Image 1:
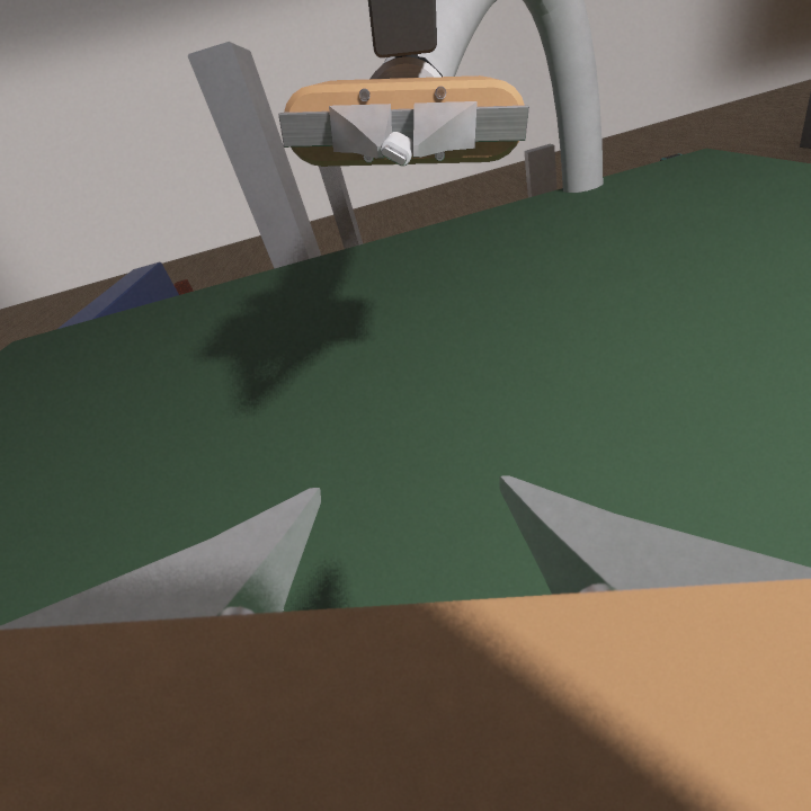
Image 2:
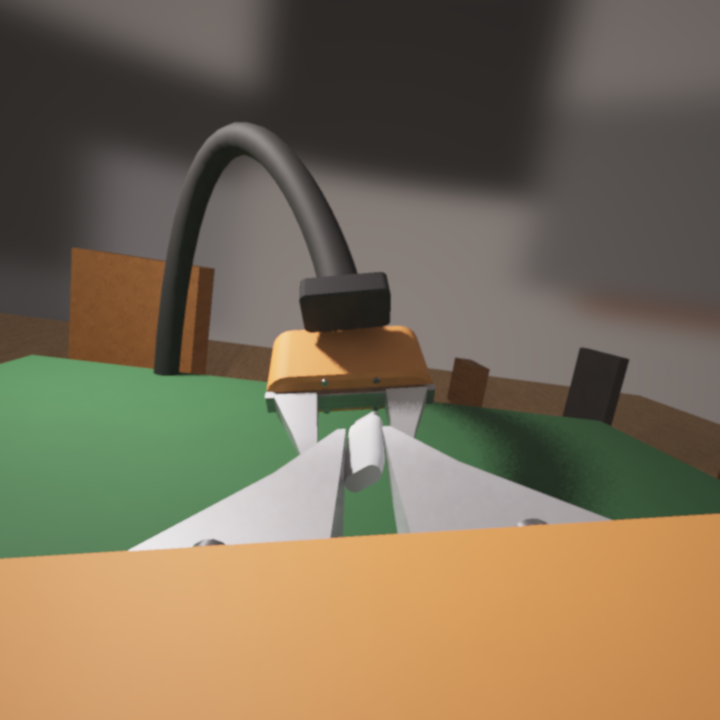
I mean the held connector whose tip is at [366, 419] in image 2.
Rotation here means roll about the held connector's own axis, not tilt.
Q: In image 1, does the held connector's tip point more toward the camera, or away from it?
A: Toward

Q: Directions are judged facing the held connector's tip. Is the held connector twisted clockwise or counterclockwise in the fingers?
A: Clockwise

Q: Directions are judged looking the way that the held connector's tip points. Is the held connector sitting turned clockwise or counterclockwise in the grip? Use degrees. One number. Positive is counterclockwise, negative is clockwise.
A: 28
